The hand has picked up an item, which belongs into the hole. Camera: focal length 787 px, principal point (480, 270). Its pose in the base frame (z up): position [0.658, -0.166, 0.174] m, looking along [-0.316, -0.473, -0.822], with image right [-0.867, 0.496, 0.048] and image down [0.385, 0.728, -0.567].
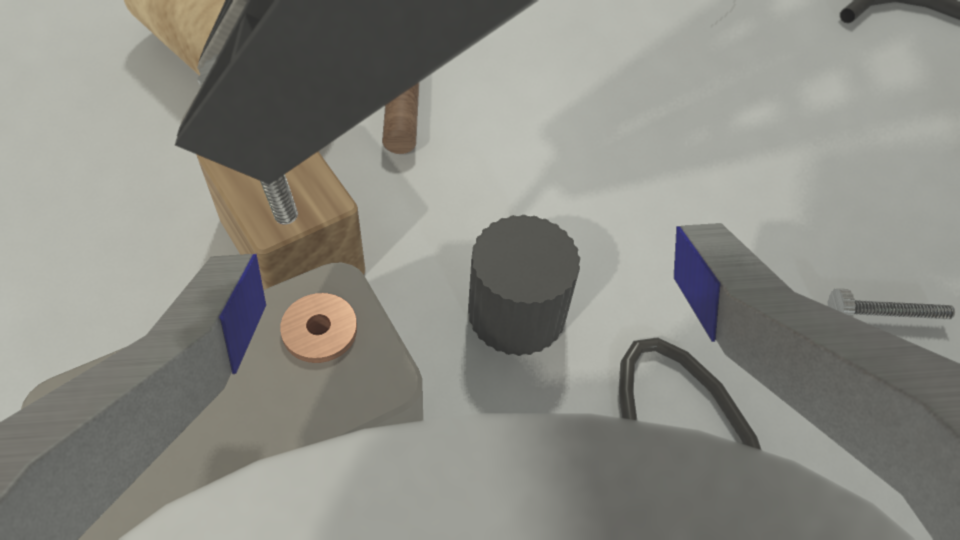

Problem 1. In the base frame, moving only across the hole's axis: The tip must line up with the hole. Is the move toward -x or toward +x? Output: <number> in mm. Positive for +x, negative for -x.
-1.0
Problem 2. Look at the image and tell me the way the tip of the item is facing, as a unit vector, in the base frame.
[-0.07, 0.01, -1.00]
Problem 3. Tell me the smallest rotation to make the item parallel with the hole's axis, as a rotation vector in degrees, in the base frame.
[-1, -4, 0]
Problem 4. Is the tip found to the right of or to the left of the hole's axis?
Left
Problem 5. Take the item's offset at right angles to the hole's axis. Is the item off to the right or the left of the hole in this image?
The left
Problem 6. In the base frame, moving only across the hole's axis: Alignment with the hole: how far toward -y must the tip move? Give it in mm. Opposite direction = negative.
-0.3
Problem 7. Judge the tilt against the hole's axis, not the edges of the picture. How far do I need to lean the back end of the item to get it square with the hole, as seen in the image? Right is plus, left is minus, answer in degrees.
3.9°
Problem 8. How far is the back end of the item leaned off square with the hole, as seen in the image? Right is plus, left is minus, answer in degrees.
-3.9°
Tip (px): (286, 215)
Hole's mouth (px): (318, 324)
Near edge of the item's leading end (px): (288, 224)
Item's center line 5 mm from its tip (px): (279, 196)
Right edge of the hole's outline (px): (330, 321)
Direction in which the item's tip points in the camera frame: [0.01, 0.55, 0.84]
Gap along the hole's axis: 35.6 mm
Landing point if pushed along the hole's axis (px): (313, 325)
